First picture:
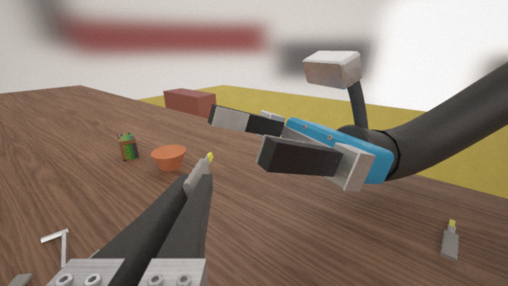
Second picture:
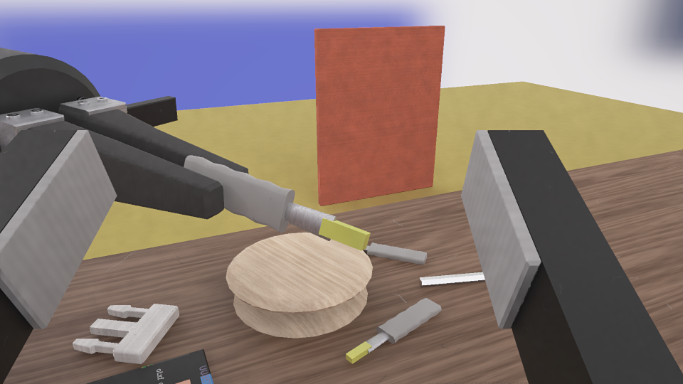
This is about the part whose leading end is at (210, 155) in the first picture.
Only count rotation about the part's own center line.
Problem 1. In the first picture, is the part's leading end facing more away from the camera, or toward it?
Away
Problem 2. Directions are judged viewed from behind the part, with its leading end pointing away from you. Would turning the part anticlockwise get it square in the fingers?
No
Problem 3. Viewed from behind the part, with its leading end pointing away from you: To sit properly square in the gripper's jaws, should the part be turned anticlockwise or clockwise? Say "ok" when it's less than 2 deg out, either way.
Clockwise
